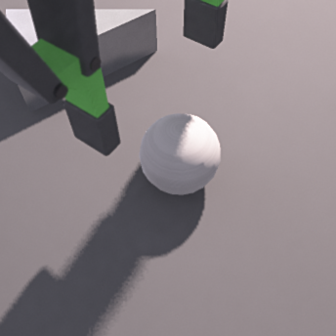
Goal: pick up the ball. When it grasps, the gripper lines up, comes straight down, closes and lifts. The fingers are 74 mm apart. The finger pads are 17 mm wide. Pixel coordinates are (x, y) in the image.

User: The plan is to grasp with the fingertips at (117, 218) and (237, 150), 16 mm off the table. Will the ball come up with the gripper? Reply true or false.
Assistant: true
